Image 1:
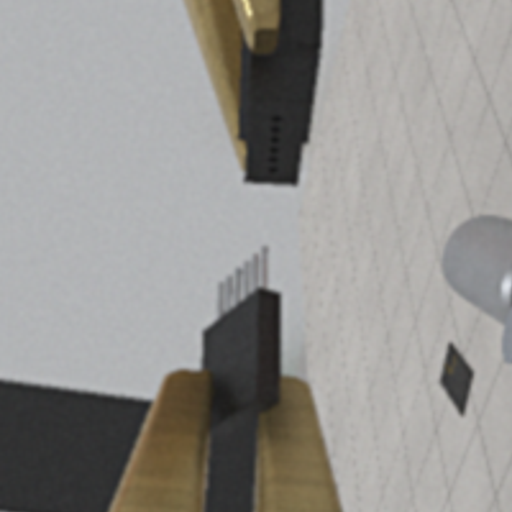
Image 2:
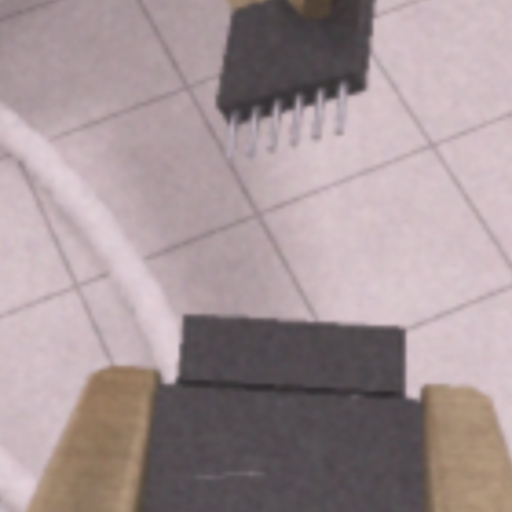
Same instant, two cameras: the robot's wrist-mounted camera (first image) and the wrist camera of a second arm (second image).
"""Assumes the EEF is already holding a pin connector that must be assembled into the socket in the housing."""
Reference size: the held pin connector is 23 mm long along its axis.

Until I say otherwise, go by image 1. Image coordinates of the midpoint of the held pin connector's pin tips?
(242,265)
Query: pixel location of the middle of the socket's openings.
(274,145)
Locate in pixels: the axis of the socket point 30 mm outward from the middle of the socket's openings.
(265,323)
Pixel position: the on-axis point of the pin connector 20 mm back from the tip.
(238,400)
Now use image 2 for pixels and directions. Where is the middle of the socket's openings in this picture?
(293,343)
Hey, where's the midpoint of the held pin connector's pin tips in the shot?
(282,146)
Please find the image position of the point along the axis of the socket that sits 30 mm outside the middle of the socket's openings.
(307,119)
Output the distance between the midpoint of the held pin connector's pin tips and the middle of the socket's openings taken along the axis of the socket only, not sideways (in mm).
22 mm
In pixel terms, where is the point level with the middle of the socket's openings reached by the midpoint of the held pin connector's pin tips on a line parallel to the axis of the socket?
(270,320)
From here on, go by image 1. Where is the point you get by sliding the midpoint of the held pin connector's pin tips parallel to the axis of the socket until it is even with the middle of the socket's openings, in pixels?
(250,134)
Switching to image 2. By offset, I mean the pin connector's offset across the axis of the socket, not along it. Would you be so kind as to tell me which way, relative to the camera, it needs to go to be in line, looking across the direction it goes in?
Away from the camera
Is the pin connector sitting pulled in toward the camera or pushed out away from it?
Pulled in toward the camera, 4 mm.
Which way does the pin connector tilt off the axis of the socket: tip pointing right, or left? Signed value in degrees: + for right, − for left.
-3
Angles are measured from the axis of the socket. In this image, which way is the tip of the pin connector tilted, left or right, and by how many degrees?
Left, 3 degrees
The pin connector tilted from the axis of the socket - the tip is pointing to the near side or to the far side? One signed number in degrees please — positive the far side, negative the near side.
-2
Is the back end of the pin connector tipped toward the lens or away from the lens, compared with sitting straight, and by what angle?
Away from the lens, 2°
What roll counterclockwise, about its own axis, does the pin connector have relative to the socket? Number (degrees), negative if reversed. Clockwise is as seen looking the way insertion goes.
-27
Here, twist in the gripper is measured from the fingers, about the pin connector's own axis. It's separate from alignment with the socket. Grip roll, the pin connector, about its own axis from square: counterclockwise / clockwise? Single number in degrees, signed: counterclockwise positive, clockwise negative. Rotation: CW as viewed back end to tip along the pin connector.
-27
